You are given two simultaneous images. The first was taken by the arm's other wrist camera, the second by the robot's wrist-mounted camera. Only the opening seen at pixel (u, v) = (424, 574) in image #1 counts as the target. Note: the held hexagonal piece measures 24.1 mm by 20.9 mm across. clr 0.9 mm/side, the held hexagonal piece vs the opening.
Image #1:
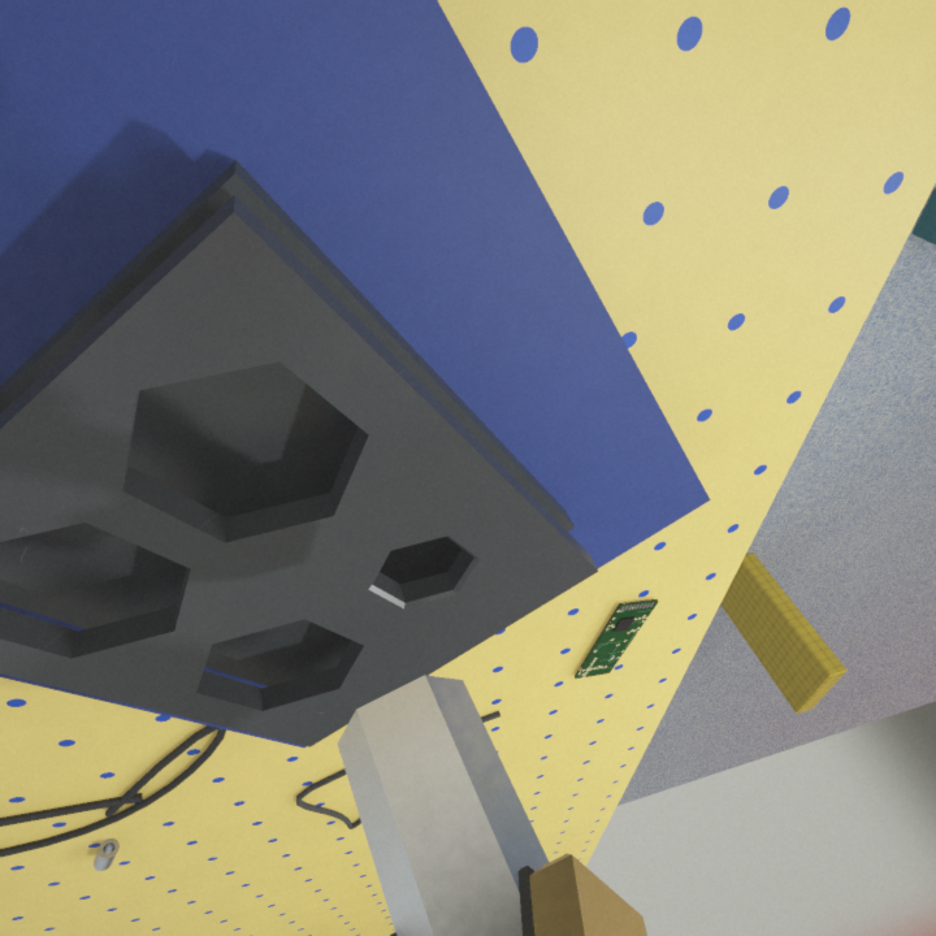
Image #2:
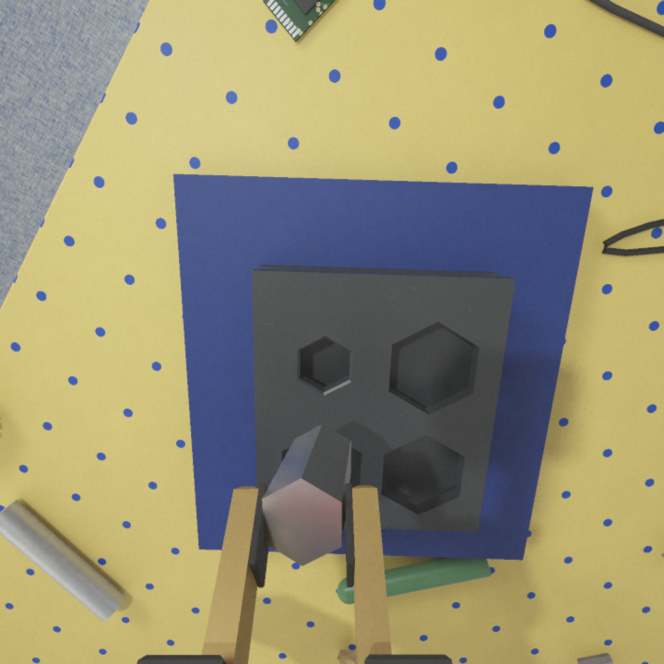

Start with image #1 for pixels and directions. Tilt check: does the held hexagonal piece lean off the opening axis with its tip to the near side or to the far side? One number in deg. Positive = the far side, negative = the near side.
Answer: -6
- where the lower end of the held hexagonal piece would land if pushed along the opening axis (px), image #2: (325, 408)
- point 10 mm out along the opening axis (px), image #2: (324, 374)
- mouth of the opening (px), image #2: (324, 366)
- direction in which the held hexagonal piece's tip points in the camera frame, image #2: [0.10, -0.09, 0.99]
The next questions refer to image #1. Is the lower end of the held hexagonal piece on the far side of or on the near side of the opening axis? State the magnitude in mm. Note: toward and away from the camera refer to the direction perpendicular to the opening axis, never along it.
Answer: near side, 17.3 mm
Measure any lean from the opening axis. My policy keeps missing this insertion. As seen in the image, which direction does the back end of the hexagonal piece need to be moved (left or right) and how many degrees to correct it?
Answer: Left, 10 degrees
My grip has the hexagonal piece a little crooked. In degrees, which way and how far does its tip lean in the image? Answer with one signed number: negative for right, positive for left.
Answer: 10°
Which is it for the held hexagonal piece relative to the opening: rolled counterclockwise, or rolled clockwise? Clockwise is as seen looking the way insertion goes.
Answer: counterclockwise
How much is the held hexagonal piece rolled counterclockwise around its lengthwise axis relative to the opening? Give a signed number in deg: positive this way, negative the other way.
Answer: +3
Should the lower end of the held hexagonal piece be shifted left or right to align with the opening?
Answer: right
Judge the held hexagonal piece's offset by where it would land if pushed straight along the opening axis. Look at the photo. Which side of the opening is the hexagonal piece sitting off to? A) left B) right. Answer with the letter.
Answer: A
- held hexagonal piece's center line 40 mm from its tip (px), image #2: (305, 511)
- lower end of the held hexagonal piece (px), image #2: (322, 455)
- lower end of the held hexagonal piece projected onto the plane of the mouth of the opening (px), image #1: (368, 541)
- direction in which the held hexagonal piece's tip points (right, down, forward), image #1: [-0.43, -0.69, 0.59]
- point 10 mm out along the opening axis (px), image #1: (434, 607)
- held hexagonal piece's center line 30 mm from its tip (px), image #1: (475, 900)
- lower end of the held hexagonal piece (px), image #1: (401, 711)
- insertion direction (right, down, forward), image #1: [-0.27, -0.67, 0.70]
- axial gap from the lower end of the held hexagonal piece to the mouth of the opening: 39.9 mm
